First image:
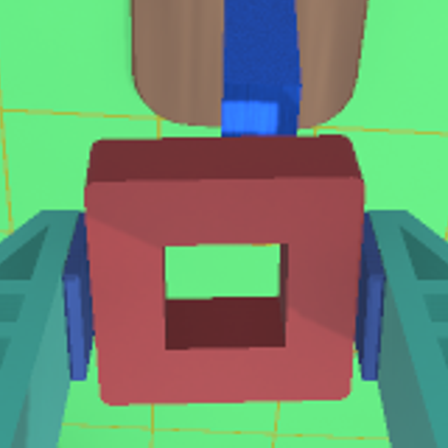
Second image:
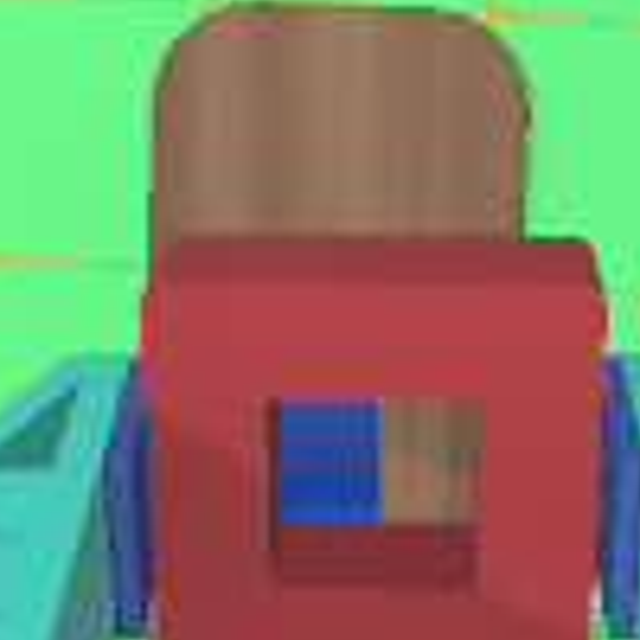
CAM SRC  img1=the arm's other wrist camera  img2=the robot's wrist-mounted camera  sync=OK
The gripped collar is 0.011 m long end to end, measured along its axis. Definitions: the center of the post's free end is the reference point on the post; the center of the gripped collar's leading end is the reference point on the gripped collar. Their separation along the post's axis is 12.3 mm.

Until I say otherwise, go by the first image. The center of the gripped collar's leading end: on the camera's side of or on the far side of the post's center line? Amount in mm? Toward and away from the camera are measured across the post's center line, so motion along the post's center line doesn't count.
11.3 mm to the far side

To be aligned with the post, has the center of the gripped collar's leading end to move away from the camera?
no

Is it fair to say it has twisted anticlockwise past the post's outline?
Yes

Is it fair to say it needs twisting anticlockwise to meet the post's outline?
No

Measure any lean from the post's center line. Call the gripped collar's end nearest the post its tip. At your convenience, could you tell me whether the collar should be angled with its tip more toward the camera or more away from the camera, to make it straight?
Toward

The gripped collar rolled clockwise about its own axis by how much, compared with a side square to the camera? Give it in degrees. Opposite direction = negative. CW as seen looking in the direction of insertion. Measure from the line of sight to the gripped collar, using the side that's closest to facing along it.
3.0

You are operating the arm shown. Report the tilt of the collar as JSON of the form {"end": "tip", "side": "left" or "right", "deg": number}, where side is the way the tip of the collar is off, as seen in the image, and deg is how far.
{"end": "tip", "side": "left", "deg": 2.7}

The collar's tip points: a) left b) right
a
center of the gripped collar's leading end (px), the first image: (222, 249)
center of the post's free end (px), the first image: (260, 117)
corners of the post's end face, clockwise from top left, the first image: (224, 82), (301, 86), (295, 150), (220, 147)
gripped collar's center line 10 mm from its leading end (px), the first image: (225, 292)
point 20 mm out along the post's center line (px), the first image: (263, 216)
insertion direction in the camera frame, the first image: [0.01, -0.67, 0.75]
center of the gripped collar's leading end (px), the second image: (378, 432)
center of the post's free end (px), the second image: (319, 531)
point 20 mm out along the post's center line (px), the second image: (314, 613)
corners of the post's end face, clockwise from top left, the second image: (262, 472), (380, 477), (375, 589), (259, 585)
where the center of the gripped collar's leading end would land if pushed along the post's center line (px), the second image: (376, 395)
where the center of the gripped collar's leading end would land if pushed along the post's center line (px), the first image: (223, 189)
